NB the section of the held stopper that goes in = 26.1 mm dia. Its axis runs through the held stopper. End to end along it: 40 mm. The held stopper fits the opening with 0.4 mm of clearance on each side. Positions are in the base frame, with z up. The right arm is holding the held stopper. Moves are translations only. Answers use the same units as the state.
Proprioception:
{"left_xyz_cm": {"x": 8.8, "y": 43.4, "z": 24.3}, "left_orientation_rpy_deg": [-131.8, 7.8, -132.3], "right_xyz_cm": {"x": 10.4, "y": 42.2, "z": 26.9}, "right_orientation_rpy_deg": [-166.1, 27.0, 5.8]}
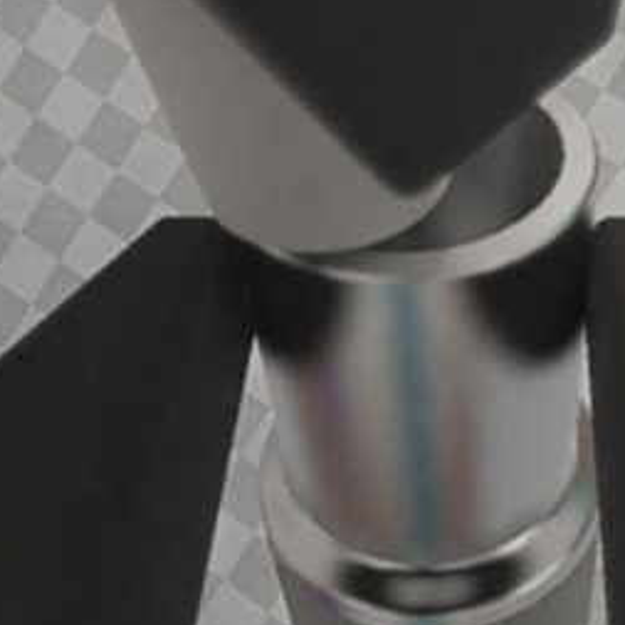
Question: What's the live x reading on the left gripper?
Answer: 8.8
